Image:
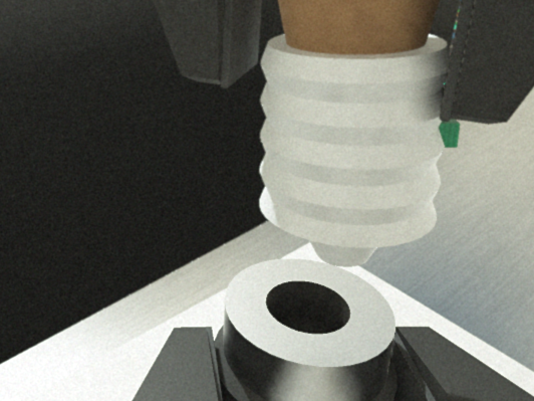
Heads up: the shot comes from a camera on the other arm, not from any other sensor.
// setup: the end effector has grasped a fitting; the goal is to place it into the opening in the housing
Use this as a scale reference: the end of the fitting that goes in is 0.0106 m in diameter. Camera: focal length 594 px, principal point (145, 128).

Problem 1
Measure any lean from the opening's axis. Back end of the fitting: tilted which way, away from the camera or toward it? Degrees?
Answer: Away from the camera, 3°

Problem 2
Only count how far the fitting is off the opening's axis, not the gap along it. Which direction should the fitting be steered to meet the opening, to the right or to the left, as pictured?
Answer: It should be steered to the left.

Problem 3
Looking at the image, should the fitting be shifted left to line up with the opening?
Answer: Yes

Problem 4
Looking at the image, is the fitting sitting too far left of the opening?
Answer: No

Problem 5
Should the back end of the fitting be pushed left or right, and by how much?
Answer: Right, 3°

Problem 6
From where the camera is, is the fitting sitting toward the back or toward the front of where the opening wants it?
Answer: front

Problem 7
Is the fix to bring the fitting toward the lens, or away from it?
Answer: Away from the lens, 3.2 mm.
